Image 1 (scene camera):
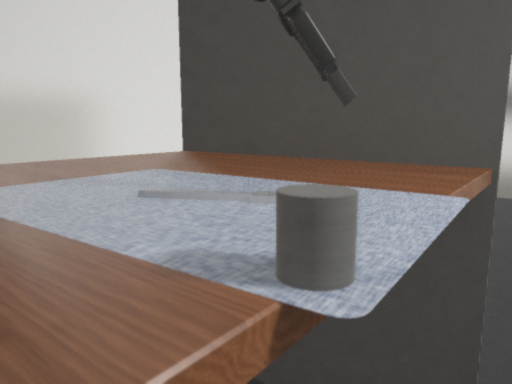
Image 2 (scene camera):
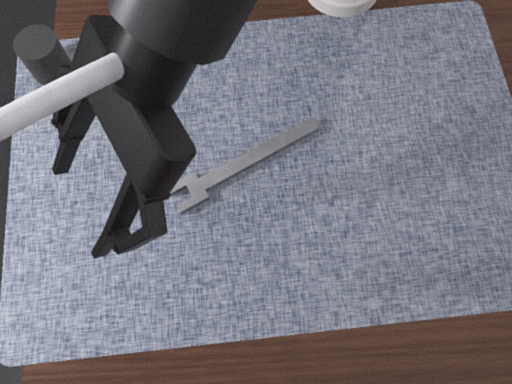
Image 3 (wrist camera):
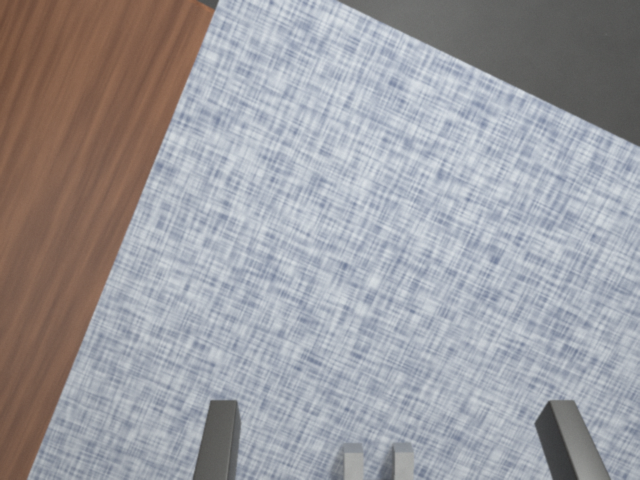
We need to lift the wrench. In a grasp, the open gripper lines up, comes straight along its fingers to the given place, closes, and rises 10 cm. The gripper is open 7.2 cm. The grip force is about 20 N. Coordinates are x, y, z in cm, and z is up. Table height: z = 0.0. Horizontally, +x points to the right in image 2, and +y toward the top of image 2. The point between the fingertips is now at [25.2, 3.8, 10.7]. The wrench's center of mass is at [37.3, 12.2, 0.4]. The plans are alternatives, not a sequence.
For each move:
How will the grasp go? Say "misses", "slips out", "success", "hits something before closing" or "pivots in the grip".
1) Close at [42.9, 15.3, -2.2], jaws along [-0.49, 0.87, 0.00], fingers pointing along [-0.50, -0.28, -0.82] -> hits something before closing
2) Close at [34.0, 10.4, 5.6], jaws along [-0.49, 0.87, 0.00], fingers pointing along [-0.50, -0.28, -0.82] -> misses
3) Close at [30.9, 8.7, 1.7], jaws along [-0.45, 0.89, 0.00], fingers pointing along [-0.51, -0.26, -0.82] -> misses
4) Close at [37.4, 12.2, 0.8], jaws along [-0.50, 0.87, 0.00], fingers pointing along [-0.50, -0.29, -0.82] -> success
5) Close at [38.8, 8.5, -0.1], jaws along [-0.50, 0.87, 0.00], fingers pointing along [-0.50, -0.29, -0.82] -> hits something before closing
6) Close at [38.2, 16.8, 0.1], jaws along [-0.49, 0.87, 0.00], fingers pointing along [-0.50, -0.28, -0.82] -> hits something before closing
